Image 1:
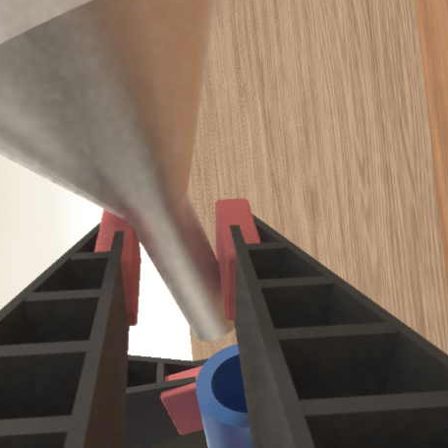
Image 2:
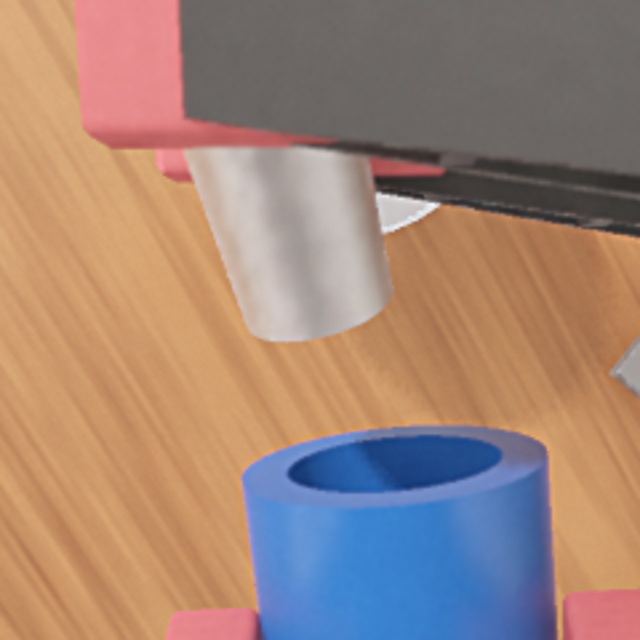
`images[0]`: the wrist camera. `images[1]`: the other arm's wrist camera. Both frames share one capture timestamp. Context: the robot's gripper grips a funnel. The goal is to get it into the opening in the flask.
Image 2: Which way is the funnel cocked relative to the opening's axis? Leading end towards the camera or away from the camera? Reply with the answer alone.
Away
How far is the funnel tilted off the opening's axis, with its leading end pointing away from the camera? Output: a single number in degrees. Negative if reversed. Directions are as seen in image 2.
15
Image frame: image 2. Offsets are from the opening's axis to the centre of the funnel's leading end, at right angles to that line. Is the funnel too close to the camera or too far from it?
Too close
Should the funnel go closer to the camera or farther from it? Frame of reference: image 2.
Farther
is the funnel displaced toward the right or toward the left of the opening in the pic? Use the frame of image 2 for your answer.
toward the left
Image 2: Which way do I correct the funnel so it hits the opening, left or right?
right
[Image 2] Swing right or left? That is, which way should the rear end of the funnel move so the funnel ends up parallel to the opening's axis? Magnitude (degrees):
Right, 8°
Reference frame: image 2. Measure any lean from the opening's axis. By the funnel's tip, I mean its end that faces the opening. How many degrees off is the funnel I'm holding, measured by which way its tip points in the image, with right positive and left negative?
8°
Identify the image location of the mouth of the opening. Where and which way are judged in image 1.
[249, 380]
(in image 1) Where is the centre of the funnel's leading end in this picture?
[217, 324]
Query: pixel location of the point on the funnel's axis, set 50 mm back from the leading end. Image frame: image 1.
[96, 85]
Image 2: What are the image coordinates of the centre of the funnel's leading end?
[319, 306]
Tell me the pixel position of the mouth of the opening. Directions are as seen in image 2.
[394, 462]
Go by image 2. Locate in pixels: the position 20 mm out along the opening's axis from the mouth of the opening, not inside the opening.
[367, 162]
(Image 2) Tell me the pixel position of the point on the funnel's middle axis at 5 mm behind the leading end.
[299, 232]
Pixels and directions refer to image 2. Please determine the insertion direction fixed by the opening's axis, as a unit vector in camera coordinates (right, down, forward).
[0.08, 0.94, 0.32]
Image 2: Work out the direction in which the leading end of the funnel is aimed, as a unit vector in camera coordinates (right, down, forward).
[0.21, 0.81, 0.55]
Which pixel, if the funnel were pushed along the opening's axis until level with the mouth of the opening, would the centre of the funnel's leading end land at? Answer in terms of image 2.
[338, 483]
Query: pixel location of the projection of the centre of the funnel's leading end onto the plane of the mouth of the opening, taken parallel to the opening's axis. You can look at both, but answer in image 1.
[225, 369]
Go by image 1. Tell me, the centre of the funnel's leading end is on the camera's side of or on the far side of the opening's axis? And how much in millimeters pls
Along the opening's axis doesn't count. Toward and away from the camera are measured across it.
Far side, 3.8 mm
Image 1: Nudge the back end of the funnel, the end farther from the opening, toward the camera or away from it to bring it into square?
Toward the camera
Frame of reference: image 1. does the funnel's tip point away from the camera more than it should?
no
